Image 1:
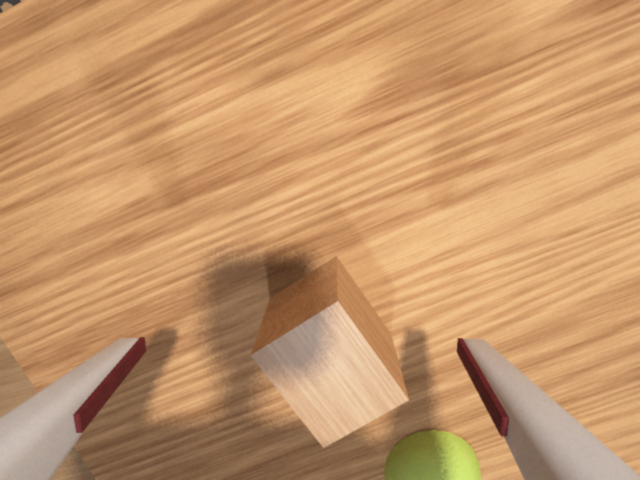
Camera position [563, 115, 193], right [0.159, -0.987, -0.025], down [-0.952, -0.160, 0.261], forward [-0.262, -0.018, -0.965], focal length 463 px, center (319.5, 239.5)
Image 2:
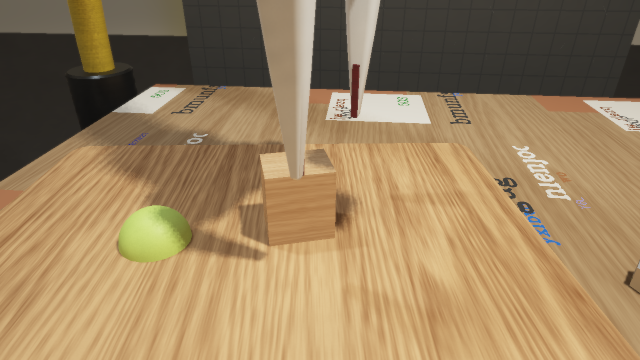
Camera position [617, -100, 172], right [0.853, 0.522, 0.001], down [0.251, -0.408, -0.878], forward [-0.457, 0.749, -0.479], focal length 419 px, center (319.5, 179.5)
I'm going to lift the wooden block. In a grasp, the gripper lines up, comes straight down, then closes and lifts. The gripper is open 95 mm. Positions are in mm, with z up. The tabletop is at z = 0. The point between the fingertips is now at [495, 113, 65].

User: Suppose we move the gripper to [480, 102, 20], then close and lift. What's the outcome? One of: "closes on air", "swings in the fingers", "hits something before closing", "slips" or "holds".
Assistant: holds

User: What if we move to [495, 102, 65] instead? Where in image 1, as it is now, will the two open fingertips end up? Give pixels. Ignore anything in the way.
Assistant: [182, 349] and [493, 350]

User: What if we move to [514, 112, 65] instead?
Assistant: [154, 285] and [477, 284]

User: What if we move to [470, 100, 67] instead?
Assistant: [178, 422] and [480, 424]

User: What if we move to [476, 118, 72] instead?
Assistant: [117, 406] and [430, 409]
